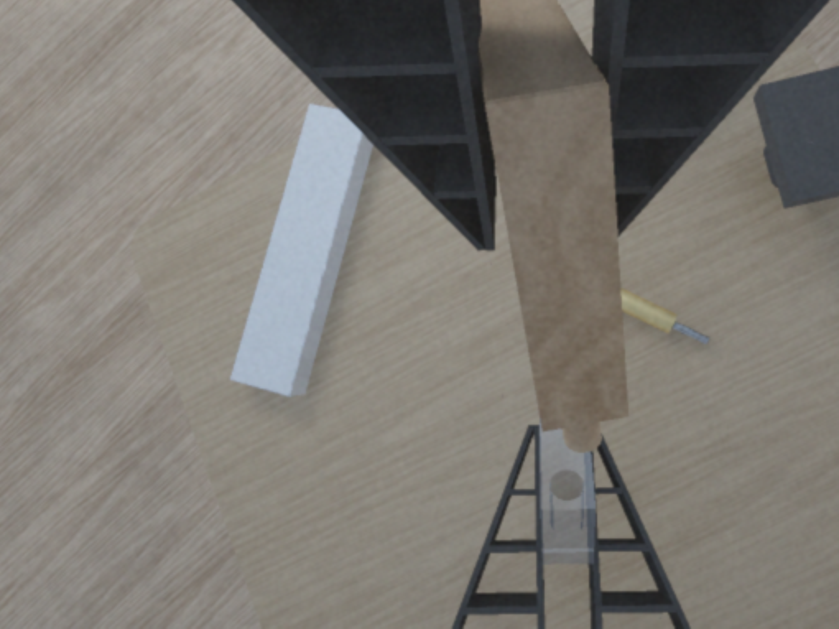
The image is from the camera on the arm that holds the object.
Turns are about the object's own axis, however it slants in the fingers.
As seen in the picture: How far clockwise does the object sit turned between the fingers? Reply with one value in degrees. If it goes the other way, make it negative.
-7
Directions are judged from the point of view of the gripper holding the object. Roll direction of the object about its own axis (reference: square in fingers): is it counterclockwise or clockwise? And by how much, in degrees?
Counterclockwise, 7 degrees
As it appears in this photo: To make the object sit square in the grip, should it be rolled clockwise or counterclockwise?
Clockwise
